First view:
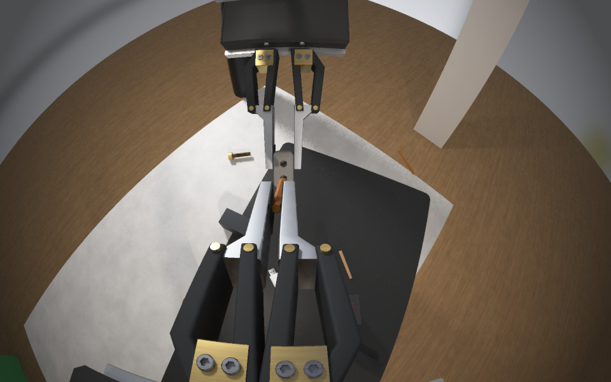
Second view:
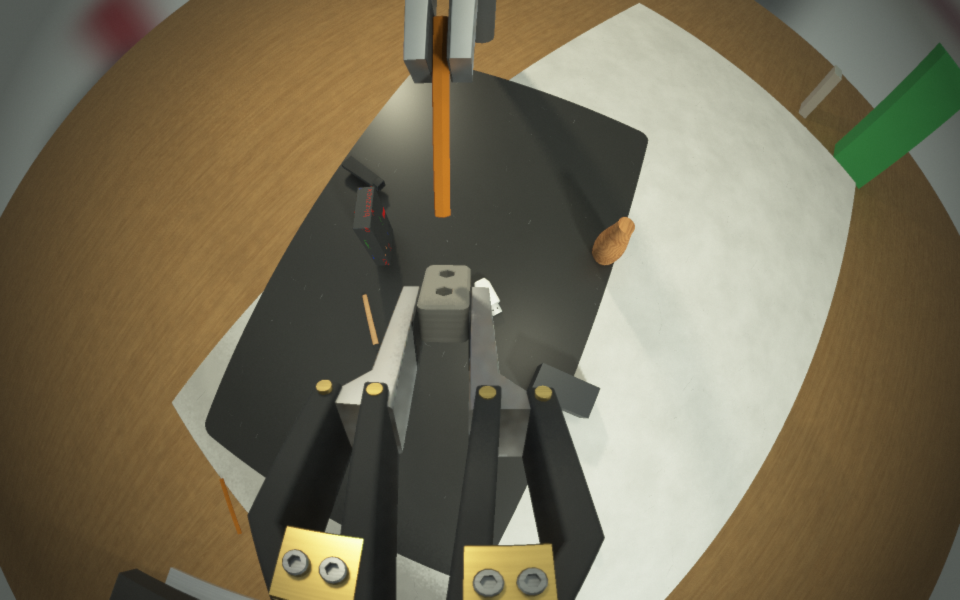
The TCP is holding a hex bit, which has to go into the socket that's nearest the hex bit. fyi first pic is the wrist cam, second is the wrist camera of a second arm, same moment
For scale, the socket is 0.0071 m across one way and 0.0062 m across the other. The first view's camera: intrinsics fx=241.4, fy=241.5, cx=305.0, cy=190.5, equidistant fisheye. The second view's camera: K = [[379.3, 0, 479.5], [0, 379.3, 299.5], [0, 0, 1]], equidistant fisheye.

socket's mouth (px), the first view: [283, 178]
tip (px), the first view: [283, 180]
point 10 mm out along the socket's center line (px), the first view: [283, 180]
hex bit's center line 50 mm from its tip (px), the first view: [278, 197]
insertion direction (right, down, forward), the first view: [-0.04, -0.26, 0.97]
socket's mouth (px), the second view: [446, 273]
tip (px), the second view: [442, 215]
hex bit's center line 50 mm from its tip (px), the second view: [440, 80]
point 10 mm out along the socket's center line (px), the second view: [446, 251]
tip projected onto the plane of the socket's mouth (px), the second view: [444, 277]
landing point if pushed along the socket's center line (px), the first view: [284, 175]

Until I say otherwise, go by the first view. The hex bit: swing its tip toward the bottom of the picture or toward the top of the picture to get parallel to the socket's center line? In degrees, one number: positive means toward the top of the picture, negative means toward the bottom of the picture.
0

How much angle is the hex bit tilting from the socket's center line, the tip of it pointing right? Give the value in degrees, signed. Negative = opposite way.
0

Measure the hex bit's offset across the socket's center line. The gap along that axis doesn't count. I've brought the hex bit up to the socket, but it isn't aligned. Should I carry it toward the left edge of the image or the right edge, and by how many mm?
The left edge, 0.9 mm

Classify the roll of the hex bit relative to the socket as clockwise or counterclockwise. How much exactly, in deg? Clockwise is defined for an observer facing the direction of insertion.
Can't tell exactly from this view: somewhere between 2 degrees clockwise and 30 degrees counterclockwise. I'd look again from closer, or from another side.

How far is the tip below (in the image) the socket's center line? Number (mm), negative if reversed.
-3.5

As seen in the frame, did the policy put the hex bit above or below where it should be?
Above
